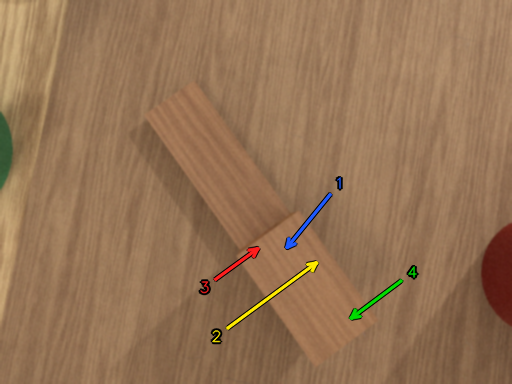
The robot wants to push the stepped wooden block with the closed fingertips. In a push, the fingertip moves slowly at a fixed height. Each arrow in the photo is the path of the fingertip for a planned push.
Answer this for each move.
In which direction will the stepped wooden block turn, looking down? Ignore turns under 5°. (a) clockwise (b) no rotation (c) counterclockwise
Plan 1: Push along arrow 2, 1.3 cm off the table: c
